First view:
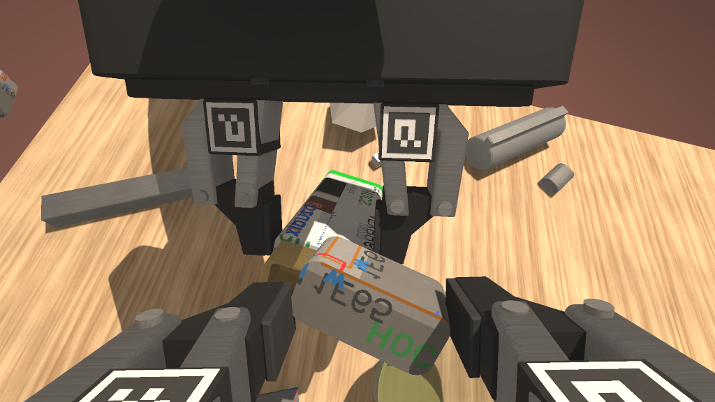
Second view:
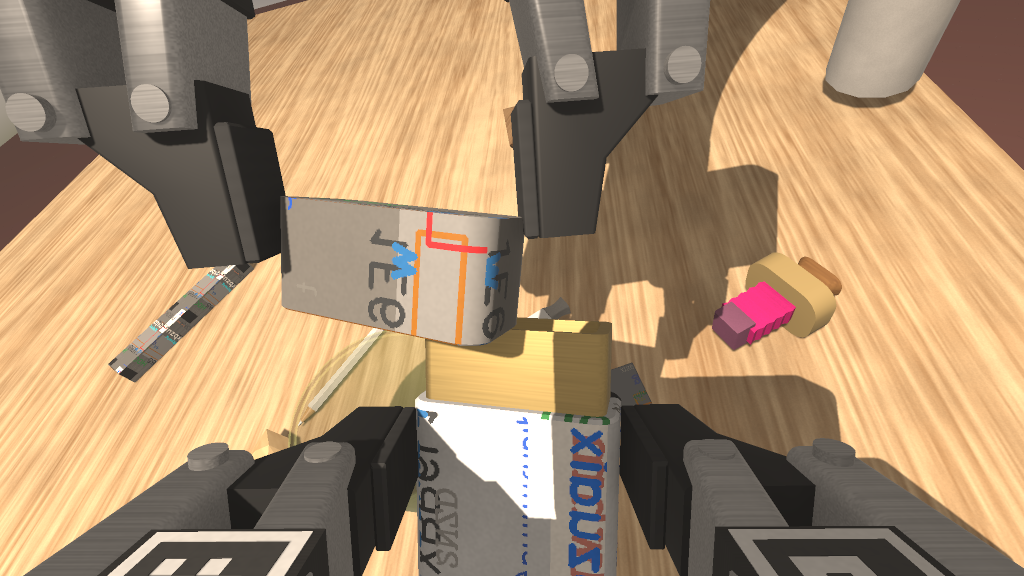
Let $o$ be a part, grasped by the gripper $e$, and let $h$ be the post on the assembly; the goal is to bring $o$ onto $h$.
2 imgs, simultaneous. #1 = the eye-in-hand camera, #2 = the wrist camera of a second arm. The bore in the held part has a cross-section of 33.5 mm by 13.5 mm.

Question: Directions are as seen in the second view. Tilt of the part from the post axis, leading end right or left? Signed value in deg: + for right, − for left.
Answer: -4

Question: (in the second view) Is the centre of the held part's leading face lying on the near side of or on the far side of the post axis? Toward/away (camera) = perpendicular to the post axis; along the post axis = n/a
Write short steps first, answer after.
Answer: The second view: leading end at (399, 314), post at (518, 323)
The first view: leading end at (375, 283), post at (311, 290)
Let g be the gap along the axis, d the offset away from the second view's camera, and s the offset to the right in the second view
s ≈ -20.7 mm
In the second view it looks 1.4 mm out along the axis: 0.98 g + 0.17 d + 0.02 s = 1.4
In the first view it looks -8.6 mm out along the axis: 0.61 g + 0.7 d + 0.36 s = -8.6
Solving: g = 2.5 mm, d = -3.8 mm
Answer: near side

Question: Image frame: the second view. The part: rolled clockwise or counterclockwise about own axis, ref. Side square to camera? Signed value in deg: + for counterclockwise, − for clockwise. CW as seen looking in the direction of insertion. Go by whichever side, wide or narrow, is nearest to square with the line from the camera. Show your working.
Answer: Across its leading end, its midline runs from (310, 297) to (504, 334)
Square to the camera, that would run from (275, 311) to (509, 317)
So it's rolled about 34° clockwise
Answer: -34

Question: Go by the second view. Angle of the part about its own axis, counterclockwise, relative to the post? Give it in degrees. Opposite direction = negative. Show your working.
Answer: Across its leading end, its midline runs from (310, 297) to (504, 334)
Matched to the post, that would run from (304, 298) to (507, 332)
So it's rolled about 5° clockwise
Answer: -5

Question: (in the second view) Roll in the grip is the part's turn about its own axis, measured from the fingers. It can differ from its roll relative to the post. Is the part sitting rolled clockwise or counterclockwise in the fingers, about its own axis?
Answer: clockwise

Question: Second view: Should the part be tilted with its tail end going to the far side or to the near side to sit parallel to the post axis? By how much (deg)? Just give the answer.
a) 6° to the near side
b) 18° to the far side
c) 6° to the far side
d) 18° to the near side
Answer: c

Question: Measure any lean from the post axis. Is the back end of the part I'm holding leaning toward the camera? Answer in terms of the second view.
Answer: Yes.
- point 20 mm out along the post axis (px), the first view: (293, 336)
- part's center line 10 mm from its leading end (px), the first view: (371, 301)
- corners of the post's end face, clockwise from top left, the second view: (420, 324), (449, 313), (612, 321), (608, 335)
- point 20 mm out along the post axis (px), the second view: (519, 212)
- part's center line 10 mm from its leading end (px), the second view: (401, 255)
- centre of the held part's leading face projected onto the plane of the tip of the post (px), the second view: (399, 329)
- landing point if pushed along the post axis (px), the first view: (376, 278)
